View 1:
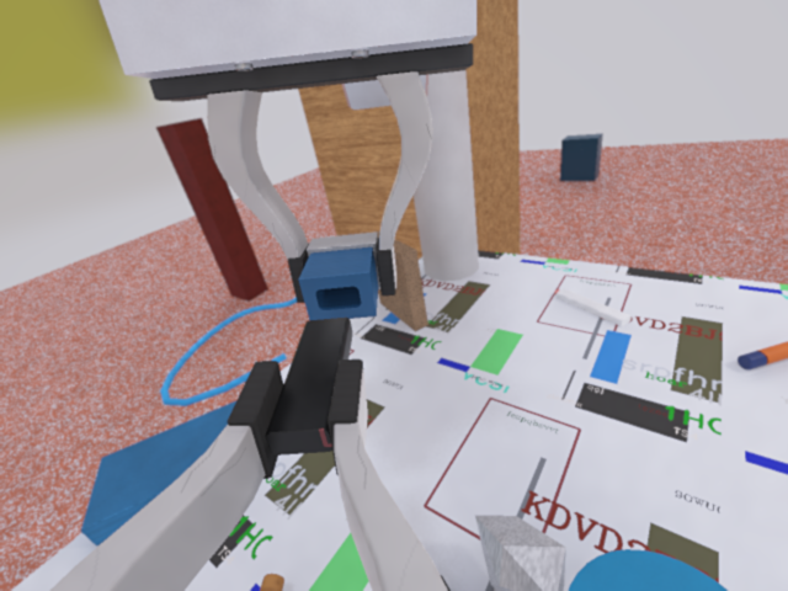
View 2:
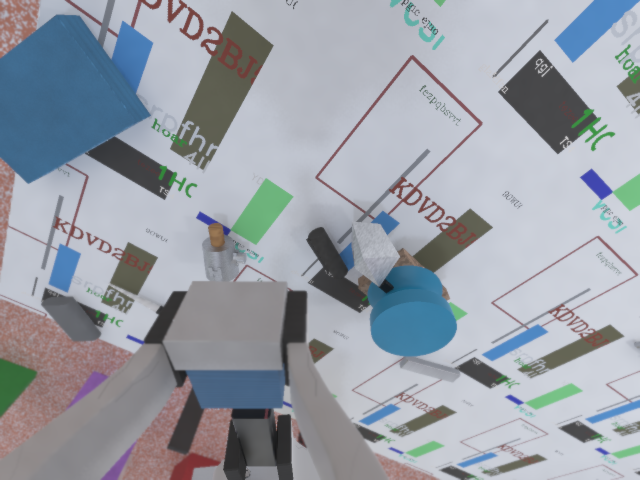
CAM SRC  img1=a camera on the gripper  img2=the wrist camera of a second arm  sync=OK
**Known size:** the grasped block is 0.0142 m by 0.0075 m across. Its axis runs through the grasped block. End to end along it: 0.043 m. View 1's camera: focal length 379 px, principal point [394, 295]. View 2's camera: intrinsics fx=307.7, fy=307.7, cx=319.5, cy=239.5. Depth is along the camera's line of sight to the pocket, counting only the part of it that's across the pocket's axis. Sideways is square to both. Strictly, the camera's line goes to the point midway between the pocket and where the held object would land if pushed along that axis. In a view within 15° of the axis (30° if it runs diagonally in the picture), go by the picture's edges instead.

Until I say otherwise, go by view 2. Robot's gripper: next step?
Shift the grasped block 0.05 cm right. Then guide it straight in.

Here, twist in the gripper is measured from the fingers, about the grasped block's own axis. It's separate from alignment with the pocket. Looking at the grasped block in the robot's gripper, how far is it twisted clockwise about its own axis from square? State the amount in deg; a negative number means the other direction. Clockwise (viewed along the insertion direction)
-5
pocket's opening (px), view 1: [338, 298]
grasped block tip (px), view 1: [329, 328]
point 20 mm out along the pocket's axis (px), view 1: [330, 331]
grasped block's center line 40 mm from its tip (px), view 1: [302, 431]
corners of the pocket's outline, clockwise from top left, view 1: [314, 290], [358, 285], [362, 307], [319, 311]
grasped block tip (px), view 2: [252, 407]
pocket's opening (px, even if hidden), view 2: [247, 380]
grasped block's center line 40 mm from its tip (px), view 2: [262, 453]
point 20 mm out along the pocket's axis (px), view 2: [254, 410]
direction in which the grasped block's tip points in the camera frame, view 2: [0.02, -0.82, -0.57]
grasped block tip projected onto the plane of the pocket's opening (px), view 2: [245, 380]
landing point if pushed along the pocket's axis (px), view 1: [336, 299]

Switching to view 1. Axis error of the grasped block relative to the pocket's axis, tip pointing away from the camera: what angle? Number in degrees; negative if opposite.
0
